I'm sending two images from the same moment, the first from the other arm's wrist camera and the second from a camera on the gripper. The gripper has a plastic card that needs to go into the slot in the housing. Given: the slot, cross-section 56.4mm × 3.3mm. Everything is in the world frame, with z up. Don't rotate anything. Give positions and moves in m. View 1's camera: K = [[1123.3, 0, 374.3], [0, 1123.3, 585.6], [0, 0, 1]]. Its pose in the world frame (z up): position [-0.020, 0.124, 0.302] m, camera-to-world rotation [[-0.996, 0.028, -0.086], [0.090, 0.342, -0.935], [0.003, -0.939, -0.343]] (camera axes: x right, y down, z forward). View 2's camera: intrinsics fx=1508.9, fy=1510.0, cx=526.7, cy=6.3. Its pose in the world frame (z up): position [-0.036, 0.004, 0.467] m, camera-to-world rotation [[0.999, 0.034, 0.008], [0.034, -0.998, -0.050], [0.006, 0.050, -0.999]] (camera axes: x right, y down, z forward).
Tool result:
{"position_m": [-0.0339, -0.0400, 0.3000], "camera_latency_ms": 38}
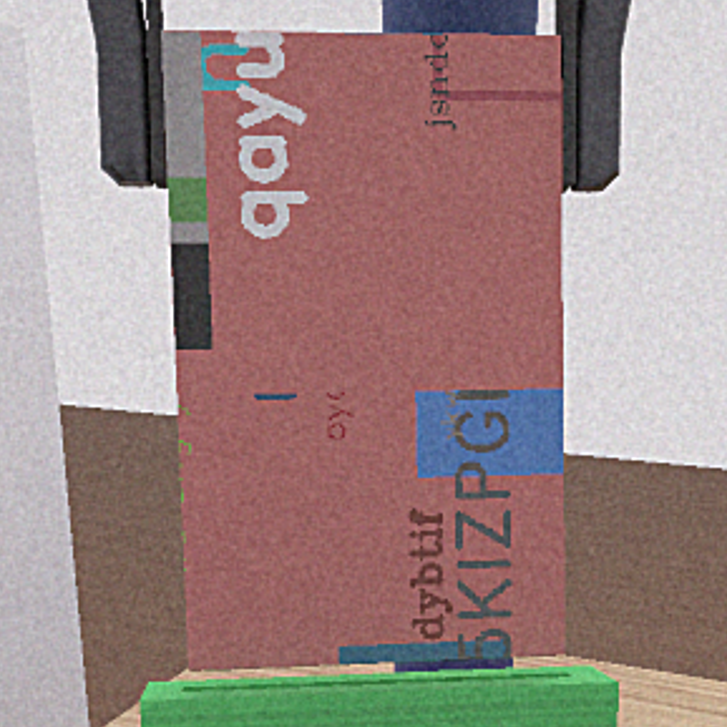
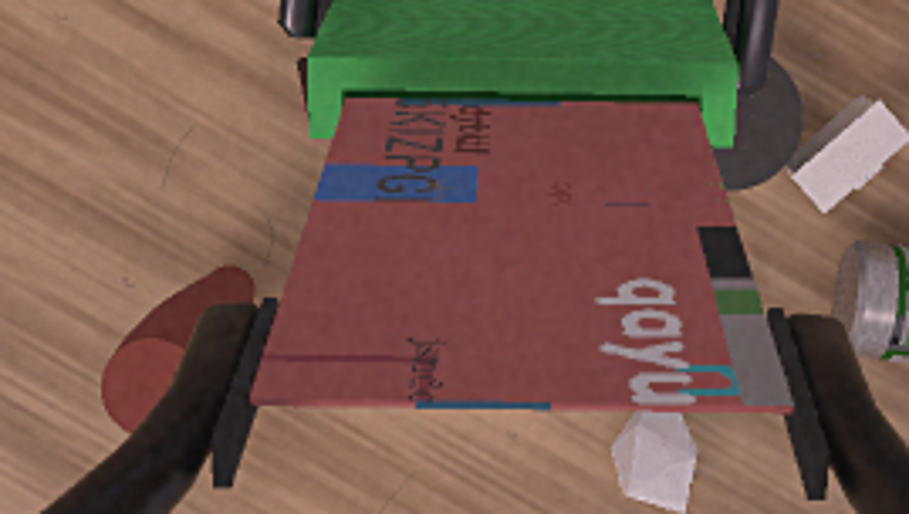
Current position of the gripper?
[-0.0339, -0.0400, 0.3000]
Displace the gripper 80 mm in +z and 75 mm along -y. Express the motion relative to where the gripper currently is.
[0.0000, -0.0750, 0.0800]
